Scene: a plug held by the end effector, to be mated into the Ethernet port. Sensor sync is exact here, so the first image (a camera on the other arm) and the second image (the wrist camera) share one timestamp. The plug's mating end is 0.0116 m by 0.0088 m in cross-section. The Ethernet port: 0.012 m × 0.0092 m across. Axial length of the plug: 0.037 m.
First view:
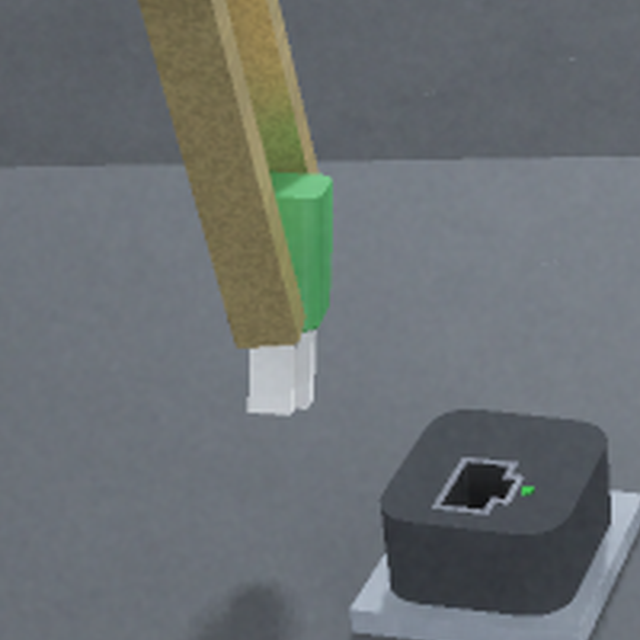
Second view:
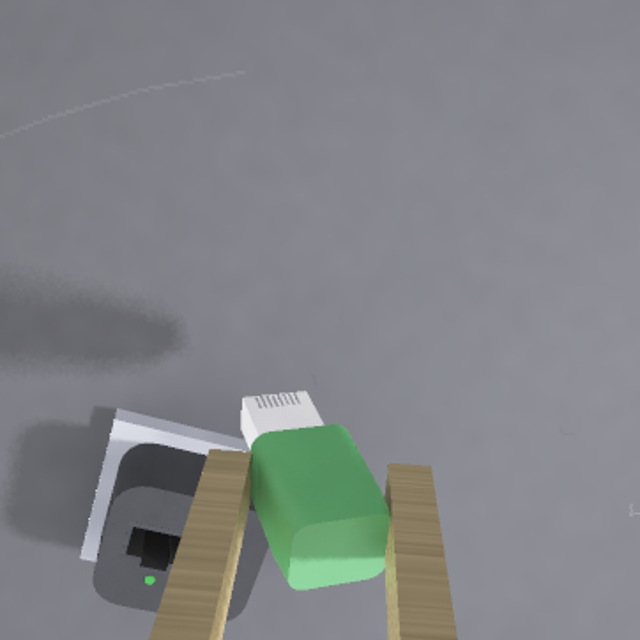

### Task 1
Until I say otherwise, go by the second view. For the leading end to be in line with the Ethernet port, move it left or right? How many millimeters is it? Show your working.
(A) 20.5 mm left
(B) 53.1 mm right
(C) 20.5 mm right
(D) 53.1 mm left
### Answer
Leading end at (273, 408), Ethernet port at (159, 546)
Gap along the axis ≈ 3.4 mm
Pushed straight in, it lands at (272, 400)
Its miss has a component of 108.6 px right
Scale that way ≈ 5.31 px/mm
Offset = 108.6 / 5.31 = 20.5 mm
Answer: A
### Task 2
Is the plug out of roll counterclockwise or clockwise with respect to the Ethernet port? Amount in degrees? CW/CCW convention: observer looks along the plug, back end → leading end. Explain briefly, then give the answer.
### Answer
Across its leading end, its midline runs from (241, 412) to (304, 405)
Matched to the Ethernet port, that would run from (242, 405) to (302, 412)
So it's rolled about 15° counterclockwise
Answer: Counterclockwise, 15°
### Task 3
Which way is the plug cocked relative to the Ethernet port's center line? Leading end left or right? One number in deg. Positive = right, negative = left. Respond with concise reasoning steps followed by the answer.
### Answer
Leading end at (273, 408)
30 mm back along its center line: (325, 520)
If it were straight, that would be at (281, 506)
The difference has a component of 46.1 px right
At about 6.6 px/mm, that's 46.1 / 6.6 = 7.0 mm
Its back end leans asin(7.0 / 30) = 13° that way, so its leading end points left
Answer: -13
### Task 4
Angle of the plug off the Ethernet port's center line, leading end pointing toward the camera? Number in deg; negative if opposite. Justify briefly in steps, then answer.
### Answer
Leading end at (273, 408)
30 mm back along its center line: (325, 520)
If it were straight, that would be at (281, 506)
The difference has a component of 17.2 px away from the camera
At about 5.44 px/mm, that's 17.2 / 5.44 = 3.2 mm
Its back end leans asin(3.2 / 30) = 6° that way, so its leading end points toward the camera
Answer: 6
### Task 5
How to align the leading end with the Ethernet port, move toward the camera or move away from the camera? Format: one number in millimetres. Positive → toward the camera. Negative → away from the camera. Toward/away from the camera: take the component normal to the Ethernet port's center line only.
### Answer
-33.7
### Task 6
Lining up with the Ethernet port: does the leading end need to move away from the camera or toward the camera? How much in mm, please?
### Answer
Away, 33.7 mm
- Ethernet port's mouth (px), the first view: (475, 485)
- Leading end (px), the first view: (276, 402)
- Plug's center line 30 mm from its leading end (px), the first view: (282, 227)
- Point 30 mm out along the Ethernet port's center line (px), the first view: (460, 324)
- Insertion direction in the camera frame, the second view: [-0.08, -0.54, 0.84]
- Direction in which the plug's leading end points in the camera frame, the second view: [-0.30, -0.61, 0.73]
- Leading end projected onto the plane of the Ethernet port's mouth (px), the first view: (278, 419)
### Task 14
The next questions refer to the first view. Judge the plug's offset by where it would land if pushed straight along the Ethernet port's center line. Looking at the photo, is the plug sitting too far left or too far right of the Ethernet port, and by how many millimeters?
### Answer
Too far left, 29.0 mm
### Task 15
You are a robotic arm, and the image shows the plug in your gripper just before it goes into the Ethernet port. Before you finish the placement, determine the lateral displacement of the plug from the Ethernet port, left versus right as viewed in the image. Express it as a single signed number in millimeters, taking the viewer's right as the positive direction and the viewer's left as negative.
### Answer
-29.0 mm
